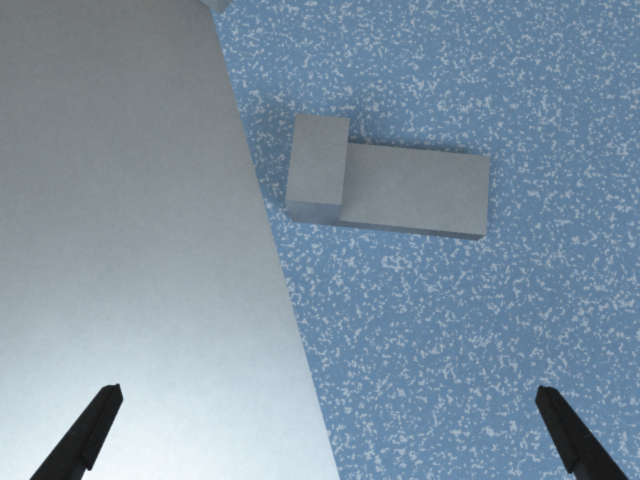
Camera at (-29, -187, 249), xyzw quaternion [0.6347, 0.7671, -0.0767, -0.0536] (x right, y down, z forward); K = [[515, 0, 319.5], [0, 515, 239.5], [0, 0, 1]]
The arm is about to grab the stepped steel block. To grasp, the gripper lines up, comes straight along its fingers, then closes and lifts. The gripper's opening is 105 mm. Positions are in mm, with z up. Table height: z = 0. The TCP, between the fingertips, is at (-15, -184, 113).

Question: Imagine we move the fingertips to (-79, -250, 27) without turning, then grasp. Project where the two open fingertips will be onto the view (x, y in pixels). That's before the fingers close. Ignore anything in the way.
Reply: (92, 197) and (326, 197)

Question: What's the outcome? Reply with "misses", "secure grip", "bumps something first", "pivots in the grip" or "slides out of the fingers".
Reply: bumps something first

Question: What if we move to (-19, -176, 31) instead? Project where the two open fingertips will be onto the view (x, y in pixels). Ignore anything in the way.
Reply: (221, 364) and (476, 365)

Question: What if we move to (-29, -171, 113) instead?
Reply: (183, 345) and (592, 346)

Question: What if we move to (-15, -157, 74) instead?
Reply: (250, 395) and (573, 396)

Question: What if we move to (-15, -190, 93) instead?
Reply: (129, 380) and (489, 381)

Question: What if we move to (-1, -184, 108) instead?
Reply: (116, 443) and (521, 445)

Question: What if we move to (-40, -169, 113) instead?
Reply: (203, 306) and (607, 307)
